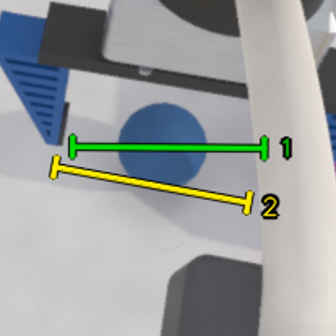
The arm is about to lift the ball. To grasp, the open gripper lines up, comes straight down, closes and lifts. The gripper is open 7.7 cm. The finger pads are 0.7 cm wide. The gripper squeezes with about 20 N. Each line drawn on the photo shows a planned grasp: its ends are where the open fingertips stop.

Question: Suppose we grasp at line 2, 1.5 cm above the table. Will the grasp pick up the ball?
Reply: No
